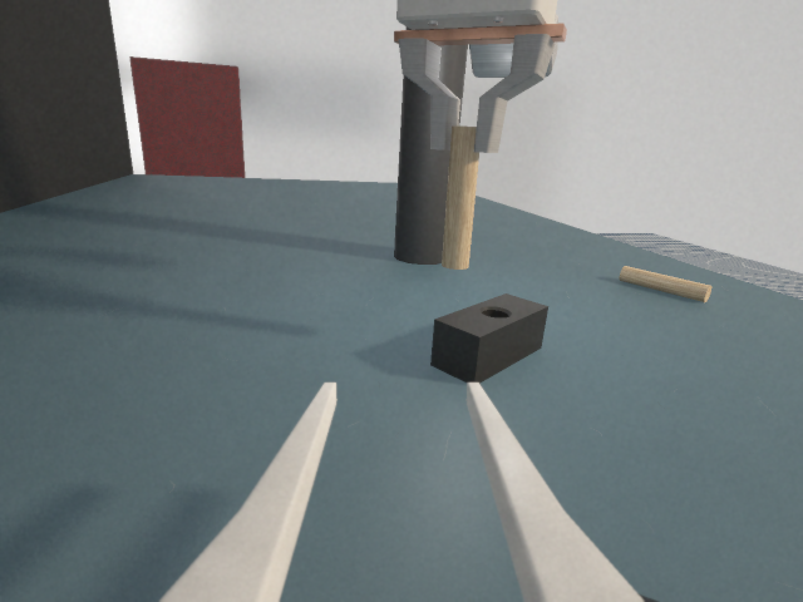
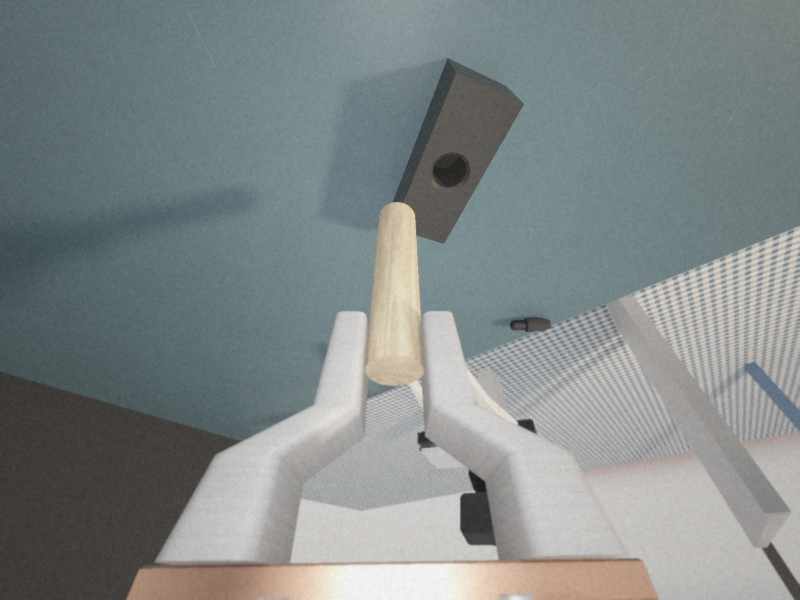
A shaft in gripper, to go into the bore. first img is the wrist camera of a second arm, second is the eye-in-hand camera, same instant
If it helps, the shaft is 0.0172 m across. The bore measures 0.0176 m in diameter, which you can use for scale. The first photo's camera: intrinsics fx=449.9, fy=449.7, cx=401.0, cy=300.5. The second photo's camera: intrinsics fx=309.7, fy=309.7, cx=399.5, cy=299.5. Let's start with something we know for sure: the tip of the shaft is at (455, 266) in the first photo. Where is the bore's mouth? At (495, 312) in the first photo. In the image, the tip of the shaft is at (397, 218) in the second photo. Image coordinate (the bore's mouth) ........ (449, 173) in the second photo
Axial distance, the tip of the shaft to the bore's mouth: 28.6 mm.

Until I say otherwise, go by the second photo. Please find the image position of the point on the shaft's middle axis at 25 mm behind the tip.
(396, 250)

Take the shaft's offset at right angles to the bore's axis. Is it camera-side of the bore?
No.

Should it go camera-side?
Yes.

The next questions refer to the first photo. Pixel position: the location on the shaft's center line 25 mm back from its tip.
(458, 226)

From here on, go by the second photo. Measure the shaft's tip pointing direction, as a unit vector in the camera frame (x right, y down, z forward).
[0.00, -0.72, 0.69]

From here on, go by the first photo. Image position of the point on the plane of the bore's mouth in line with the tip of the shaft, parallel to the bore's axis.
(450, 308)

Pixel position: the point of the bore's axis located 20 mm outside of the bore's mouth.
(499, 282)

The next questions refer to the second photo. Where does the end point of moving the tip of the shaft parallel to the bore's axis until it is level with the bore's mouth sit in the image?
(396, 189)

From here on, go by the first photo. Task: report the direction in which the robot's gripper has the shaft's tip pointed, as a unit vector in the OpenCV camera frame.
[-0.04, 0.94, 0.33]

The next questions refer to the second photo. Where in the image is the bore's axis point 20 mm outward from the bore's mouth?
(454, 192)
